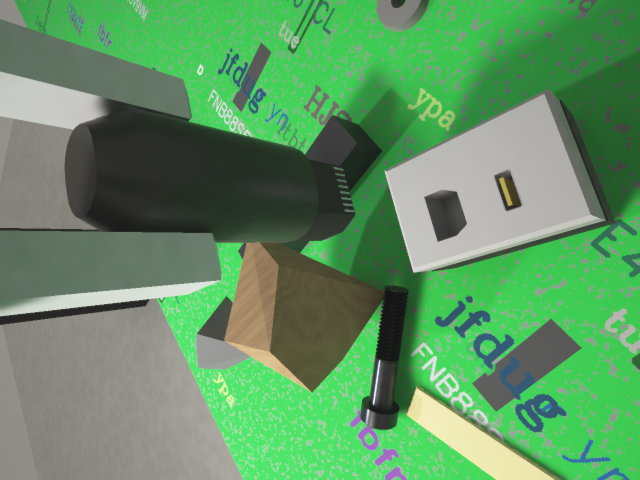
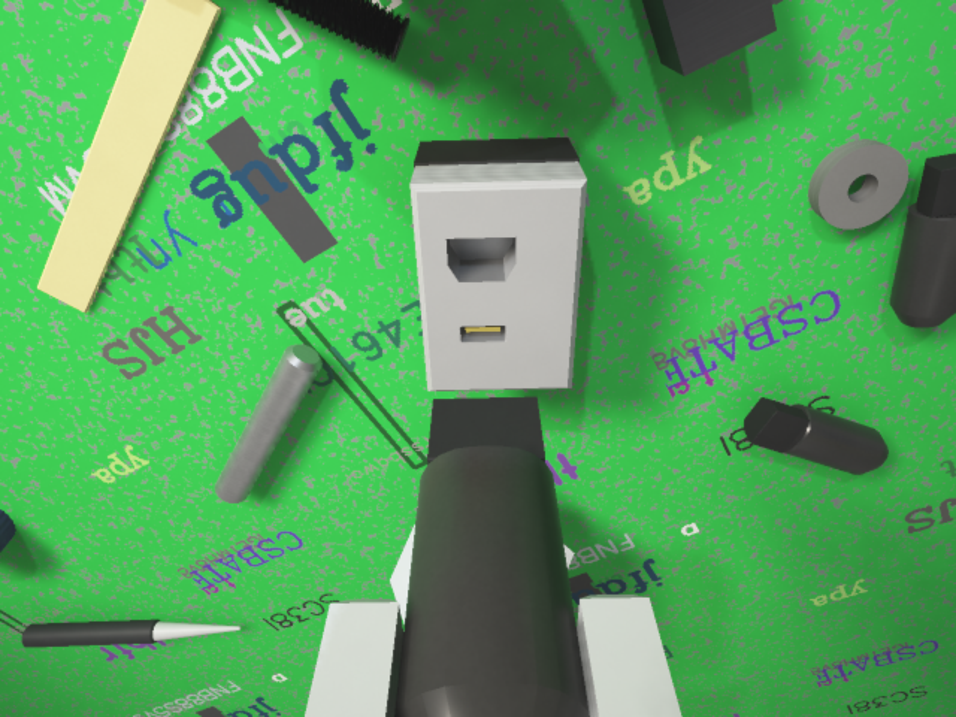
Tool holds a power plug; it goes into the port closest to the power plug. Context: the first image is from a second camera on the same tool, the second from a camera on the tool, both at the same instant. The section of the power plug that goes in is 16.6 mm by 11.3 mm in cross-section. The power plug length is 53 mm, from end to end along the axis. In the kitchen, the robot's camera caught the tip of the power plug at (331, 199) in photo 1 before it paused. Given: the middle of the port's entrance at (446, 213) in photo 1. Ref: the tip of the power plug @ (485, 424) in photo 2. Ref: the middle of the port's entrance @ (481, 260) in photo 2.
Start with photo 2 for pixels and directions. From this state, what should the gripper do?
It's lined up and straight, so push it straight in.
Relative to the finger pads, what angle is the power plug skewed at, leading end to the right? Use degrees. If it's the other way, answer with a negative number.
0
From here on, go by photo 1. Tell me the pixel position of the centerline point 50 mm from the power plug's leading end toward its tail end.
(106, 174)
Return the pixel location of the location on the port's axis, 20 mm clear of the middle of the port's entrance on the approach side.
(419, 210)
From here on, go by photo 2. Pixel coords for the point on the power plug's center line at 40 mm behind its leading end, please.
(490, 657)
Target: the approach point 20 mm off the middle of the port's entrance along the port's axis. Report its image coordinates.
(482, 296)
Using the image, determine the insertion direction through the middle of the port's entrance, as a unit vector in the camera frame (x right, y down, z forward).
[0.00, -0.55, 0.84]
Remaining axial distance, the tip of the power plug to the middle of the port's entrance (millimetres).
65 mm
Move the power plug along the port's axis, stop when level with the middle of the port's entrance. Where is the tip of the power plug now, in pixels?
(481, 261)
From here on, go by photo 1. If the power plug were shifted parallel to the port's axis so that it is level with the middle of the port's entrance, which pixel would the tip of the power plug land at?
(446, 213)
